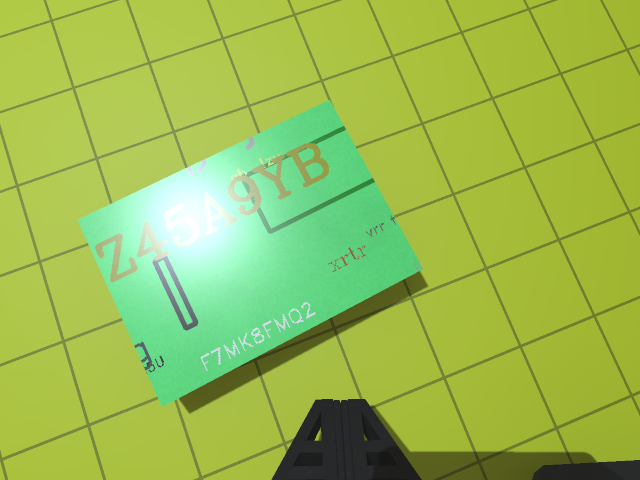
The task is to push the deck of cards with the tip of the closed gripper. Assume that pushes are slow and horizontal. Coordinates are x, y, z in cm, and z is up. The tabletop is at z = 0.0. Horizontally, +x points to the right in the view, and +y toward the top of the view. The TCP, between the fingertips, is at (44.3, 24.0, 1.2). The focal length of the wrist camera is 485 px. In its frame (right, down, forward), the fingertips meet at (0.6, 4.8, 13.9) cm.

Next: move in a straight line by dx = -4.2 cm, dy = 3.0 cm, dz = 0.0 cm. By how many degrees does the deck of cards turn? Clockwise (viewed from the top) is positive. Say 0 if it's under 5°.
30

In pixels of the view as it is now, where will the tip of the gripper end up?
(196, 302)

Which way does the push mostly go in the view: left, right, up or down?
left

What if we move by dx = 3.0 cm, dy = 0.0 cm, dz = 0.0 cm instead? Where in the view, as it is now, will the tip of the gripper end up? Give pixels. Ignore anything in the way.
(443, 405)

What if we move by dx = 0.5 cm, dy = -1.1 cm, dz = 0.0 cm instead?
(357, 449)

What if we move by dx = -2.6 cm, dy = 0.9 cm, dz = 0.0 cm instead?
(249, 374)

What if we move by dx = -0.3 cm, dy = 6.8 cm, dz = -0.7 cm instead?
(327, 185)
